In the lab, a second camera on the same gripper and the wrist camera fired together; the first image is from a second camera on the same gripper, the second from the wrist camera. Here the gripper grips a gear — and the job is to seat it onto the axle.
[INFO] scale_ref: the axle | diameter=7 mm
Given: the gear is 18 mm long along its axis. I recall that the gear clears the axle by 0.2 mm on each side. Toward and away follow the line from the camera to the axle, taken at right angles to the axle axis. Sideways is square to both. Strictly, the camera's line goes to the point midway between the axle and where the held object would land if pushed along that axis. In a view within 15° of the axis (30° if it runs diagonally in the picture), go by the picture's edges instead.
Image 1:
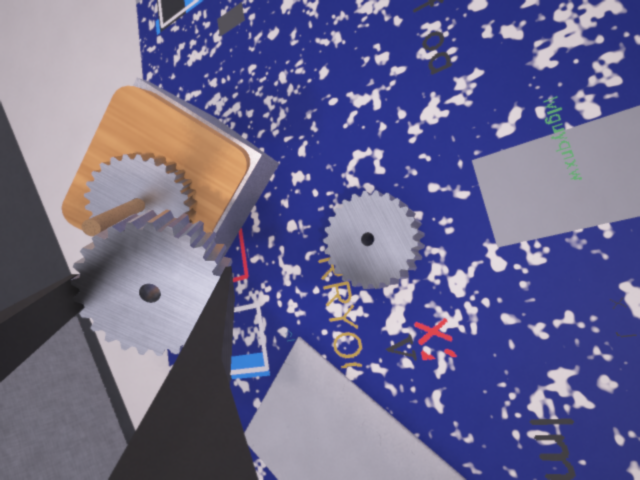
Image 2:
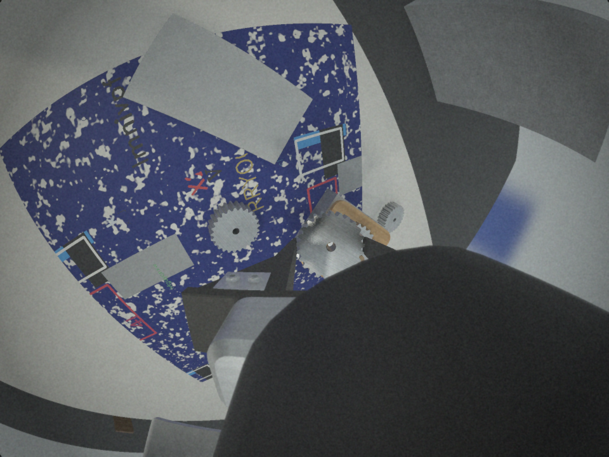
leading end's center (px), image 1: (167, 272)
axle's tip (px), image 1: (91, 228)
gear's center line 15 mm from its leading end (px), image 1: (152, 289)
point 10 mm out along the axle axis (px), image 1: (76, 235)
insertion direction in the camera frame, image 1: [-0.10, -0.28, 0.95]
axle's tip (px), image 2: (360, 259)
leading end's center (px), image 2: (328, 241)
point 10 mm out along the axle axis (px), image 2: (363, 263)
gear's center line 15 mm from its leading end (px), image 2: (330, 246)
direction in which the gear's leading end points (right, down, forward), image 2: [0.00, -0.16, 0.99]
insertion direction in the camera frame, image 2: [0.02, -0.17, 0.98]
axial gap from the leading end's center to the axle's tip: 7.0 mm
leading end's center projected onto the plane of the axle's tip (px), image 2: (328, 240)
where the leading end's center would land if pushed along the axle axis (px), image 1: (173, 266)
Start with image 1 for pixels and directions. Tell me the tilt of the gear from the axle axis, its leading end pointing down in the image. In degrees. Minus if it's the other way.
-1
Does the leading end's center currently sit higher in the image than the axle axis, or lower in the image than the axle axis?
lower
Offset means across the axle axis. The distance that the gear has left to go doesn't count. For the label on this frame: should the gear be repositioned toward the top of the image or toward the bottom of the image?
Top
